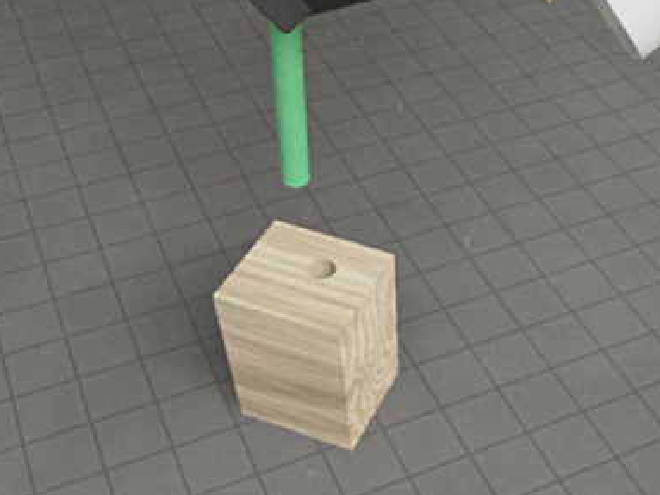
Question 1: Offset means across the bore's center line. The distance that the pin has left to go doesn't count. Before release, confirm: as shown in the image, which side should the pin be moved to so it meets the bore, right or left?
Right
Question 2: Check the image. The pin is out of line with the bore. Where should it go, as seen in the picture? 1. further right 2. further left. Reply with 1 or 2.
1
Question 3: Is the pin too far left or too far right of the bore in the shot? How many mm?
Left, 3.3 mm
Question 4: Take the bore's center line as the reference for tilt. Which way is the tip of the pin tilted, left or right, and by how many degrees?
Left, 3 degrees
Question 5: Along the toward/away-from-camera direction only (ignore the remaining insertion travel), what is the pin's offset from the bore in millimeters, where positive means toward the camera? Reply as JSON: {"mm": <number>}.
{"mm": -21.9}
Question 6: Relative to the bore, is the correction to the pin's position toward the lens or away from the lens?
Toward the lens
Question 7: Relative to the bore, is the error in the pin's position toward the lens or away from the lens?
Away from the lens
